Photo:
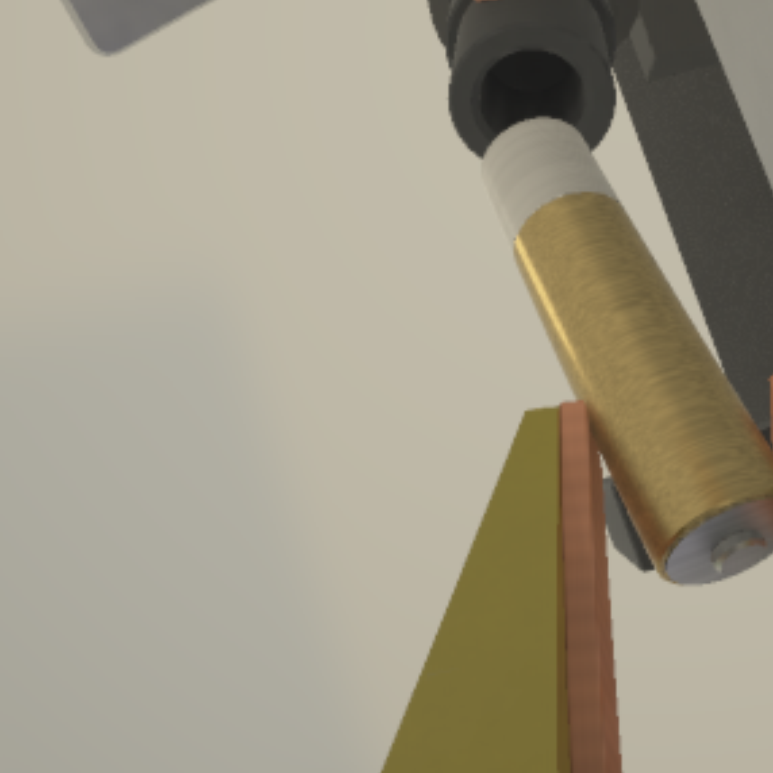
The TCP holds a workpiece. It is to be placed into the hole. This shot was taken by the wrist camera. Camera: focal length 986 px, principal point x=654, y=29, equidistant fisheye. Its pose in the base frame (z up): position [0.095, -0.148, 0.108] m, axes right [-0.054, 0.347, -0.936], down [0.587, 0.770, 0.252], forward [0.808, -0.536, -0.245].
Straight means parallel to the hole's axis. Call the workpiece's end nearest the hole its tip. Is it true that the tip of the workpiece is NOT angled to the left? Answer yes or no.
no
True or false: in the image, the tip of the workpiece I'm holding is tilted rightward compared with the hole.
False
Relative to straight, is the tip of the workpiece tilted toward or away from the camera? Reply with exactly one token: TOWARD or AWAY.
TOWARD
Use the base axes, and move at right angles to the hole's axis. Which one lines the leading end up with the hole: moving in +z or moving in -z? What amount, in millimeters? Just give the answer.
-z, 0.4 mm
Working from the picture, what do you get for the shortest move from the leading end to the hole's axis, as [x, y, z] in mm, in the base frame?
[-1.5, -0.9, -0.4]
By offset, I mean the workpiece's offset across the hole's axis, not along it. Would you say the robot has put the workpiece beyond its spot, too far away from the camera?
Yes
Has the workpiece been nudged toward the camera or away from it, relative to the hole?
Away from it
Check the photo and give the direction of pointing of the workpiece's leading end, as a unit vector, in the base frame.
[0.40, -0.92, 0.04]
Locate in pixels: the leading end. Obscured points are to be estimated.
x=533, y=162
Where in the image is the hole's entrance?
x=532, y=102
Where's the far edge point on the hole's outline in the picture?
x=533, y=150
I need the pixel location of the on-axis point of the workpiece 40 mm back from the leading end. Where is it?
x=708, y=497
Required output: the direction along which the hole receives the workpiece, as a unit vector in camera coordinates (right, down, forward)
[-0.13, -0.35, 0.93]
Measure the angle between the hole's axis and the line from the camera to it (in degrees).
25°
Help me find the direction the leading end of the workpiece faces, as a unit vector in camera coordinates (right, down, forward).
[-0.38, -0.46, 0.80]
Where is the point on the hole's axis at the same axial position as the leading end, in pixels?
x=533, y=145
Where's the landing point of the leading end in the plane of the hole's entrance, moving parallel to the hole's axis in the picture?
x=531, y=118
